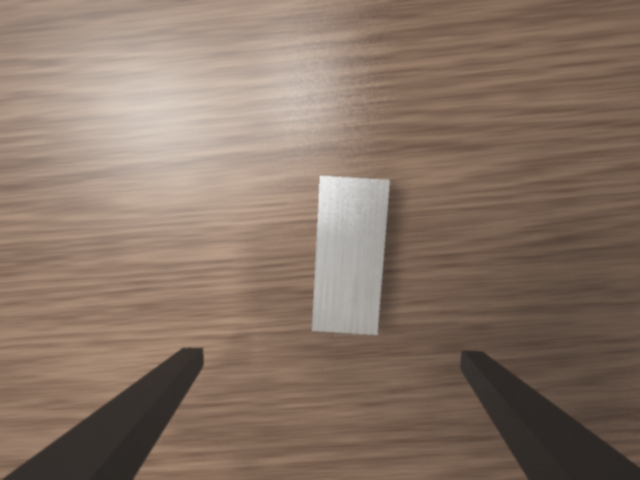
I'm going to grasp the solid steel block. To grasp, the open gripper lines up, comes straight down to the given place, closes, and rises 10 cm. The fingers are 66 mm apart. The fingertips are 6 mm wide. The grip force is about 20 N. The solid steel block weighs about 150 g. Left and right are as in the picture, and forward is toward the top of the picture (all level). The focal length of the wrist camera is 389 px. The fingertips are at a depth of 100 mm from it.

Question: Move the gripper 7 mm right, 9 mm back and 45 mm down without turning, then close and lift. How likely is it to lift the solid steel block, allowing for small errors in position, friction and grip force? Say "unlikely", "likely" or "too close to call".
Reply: too close to call
